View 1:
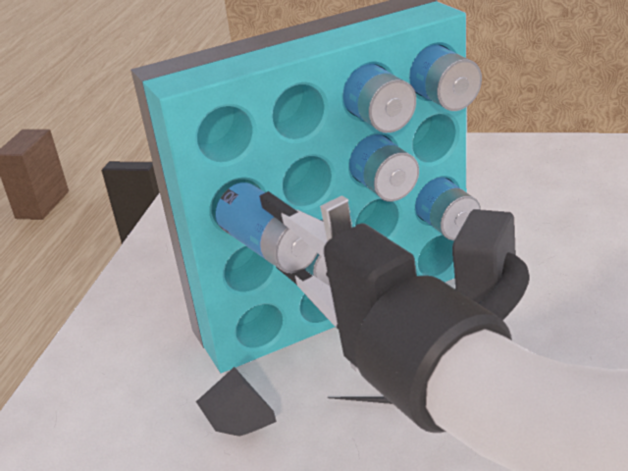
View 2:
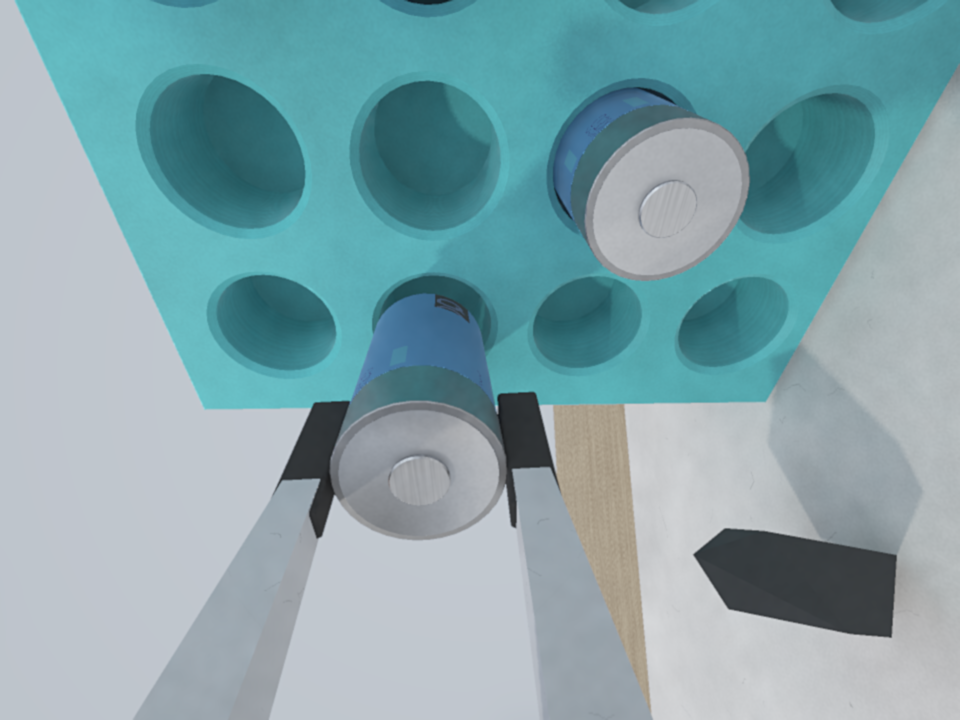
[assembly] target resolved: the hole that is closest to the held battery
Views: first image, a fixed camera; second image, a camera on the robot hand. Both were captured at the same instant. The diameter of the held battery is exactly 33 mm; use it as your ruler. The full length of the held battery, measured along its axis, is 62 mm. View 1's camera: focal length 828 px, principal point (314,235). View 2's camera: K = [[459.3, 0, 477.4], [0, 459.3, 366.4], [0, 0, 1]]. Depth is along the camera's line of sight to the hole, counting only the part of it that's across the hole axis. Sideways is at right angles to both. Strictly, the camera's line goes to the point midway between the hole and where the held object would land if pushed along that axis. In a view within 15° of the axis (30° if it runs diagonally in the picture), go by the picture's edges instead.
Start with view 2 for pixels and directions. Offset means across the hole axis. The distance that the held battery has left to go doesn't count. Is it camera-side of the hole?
No.
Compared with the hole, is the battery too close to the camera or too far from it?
Too far
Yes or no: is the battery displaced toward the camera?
No
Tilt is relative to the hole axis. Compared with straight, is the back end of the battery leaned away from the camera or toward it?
Toward the camera
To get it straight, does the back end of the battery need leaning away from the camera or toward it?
Away from the camera
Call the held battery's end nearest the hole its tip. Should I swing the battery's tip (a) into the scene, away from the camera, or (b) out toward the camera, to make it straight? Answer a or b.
b
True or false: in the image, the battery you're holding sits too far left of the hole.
True
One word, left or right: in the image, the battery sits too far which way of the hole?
left
